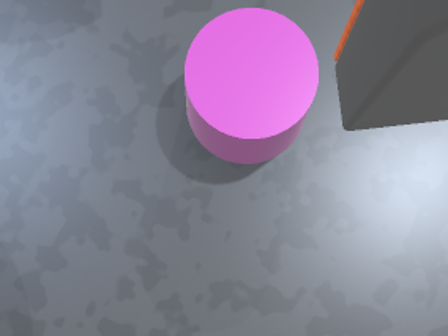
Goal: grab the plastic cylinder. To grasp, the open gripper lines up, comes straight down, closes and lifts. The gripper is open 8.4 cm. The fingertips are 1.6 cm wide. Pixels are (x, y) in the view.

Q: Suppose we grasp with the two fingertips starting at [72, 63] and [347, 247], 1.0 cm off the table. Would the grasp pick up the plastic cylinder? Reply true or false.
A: false
